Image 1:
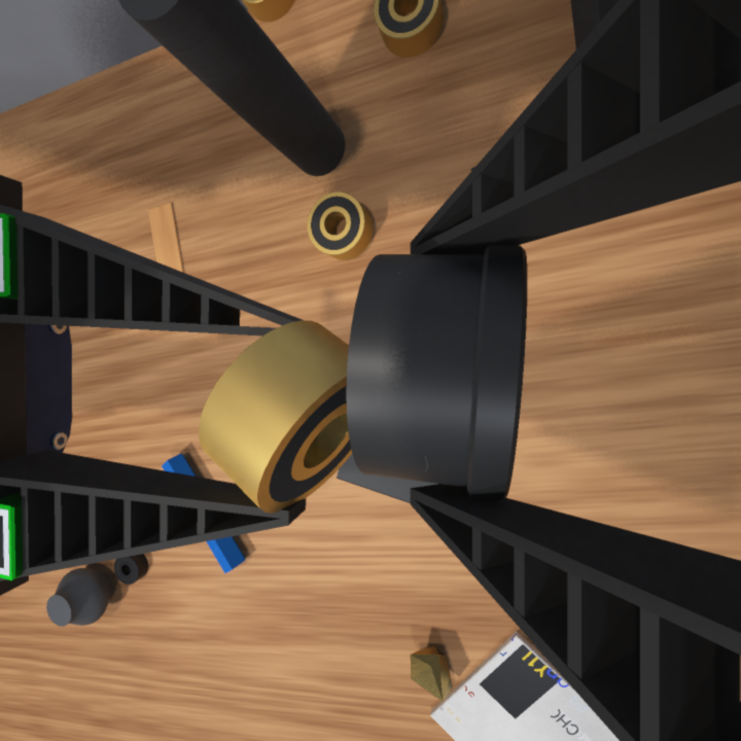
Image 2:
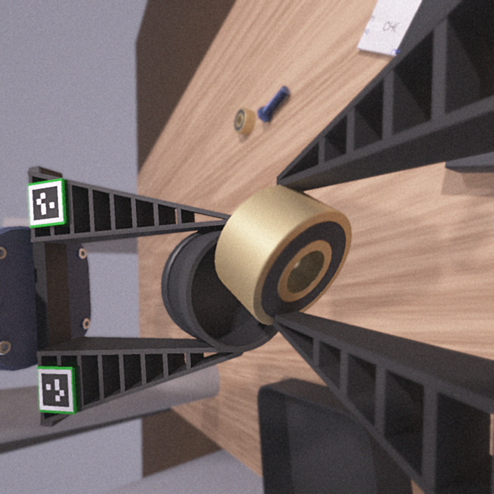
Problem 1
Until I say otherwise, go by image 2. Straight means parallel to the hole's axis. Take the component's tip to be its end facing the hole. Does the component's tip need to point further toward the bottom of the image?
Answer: Yes
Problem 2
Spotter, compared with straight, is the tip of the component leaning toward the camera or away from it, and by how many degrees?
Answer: Toward the camera, 16.3°
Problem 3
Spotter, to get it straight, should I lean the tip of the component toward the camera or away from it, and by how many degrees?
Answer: Away from the camera, 16.3°
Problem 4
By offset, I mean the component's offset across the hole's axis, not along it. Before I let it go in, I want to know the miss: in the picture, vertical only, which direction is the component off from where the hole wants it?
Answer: Up
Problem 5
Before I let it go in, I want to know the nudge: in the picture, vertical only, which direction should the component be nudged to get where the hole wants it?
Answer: Down
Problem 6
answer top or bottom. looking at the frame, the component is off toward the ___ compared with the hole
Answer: top
